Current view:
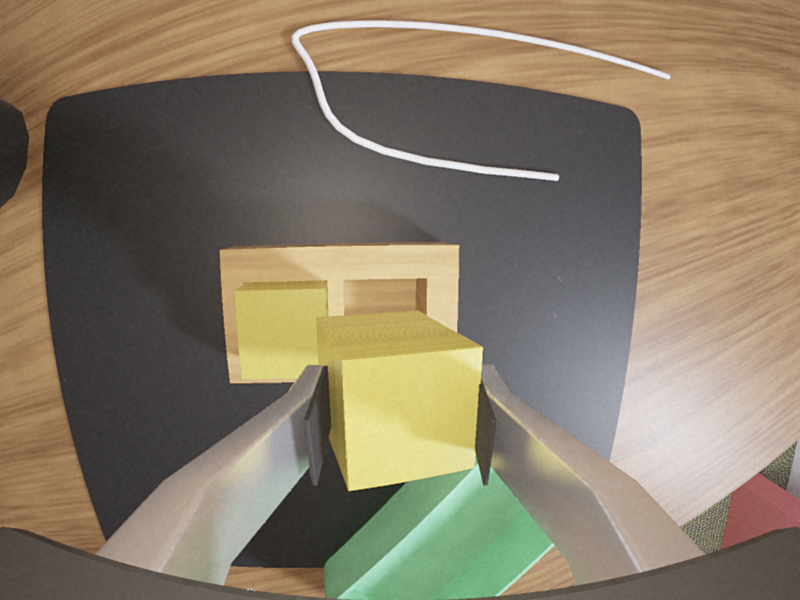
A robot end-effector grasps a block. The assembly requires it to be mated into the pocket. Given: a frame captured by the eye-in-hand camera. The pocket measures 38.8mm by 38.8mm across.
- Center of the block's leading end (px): (369, 363)
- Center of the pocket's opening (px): (386, 320)
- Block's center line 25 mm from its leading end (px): (388, 387)
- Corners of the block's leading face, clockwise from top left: (315, 316), (417, 310), (416, 404), (321, 415)
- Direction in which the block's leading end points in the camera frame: [-0.31, -0.17, 0.94]
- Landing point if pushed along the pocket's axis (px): (361, 334)
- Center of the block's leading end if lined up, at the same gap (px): (400, 346)
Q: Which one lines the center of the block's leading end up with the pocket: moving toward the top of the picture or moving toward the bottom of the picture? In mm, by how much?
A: 6.2 mm up
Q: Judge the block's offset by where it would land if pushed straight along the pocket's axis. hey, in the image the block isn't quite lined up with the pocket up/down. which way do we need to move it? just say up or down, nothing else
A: up
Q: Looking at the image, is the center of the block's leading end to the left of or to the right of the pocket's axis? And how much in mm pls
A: 11.7 mm left
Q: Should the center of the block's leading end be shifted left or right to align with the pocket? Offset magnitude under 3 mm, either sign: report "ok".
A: Right
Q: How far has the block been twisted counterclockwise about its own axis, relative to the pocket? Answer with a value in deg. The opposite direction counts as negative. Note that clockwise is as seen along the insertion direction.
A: 0
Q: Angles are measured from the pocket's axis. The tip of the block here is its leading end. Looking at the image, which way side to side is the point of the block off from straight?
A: Left
